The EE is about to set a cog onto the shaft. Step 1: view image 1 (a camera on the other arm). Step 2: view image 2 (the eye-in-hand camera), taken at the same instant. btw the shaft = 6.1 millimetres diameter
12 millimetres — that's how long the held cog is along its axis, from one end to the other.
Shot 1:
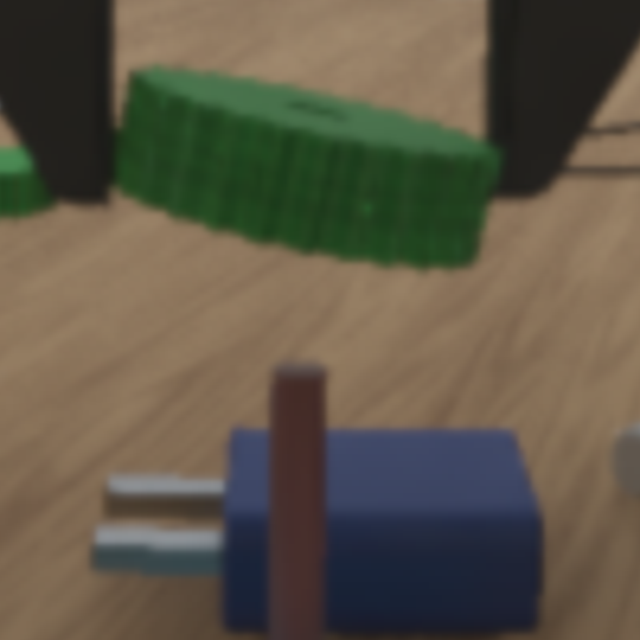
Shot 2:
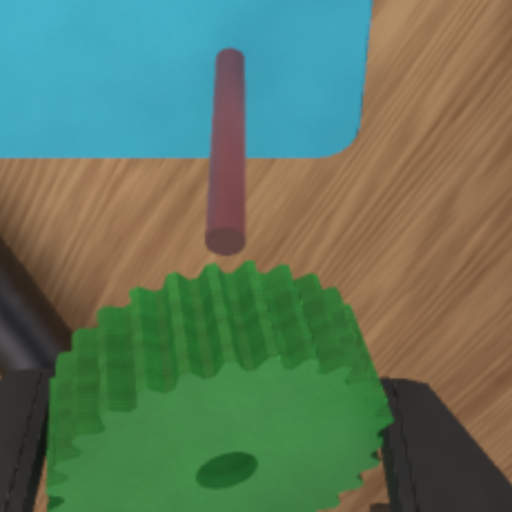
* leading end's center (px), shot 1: (292, 219)
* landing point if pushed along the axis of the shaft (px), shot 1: (289, 376)
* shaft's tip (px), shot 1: (299, 368)
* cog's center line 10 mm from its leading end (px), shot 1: (312, 125)
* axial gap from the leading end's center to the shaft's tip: 16.8 mm

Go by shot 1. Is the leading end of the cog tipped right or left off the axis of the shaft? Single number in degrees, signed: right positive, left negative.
-12

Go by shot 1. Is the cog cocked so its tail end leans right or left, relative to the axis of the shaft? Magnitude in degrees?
right, 12°

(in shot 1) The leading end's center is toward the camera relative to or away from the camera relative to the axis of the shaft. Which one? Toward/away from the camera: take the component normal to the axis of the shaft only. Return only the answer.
toward
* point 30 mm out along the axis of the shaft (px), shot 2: (219, 472)
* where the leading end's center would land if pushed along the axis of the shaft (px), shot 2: (214, 257)
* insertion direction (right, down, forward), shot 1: [-0.01, 1.00, 0.08]
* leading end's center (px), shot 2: (210, 369)

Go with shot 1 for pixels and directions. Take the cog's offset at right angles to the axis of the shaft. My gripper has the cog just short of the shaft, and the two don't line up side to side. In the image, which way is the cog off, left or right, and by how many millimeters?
Left, 1.0 mm

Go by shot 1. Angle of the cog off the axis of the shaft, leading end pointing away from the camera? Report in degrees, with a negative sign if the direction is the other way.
-2

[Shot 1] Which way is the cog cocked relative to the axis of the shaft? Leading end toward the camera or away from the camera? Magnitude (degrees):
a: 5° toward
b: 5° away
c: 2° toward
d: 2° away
c
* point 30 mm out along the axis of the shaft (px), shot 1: (303, 88)
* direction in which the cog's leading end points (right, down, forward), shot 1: [-0.21, 0.98, 0.04]
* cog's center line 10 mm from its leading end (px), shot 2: (224, 454)
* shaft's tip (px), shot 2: (225, 241)

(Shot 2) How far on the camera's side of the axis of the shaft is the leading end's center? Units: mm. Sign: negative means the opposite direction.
-3.3

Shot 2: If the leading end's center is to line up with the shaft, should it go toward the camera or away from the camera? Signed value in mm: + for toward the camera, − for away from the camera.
3.3

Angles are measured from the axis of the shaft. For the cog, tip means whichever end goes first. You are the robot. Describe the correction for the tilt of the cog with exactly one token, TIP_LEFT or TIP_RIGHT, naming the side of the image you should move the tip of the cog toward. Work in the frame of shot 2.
TIP_RIGHT

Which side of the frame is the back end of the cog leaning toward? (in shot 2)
Right
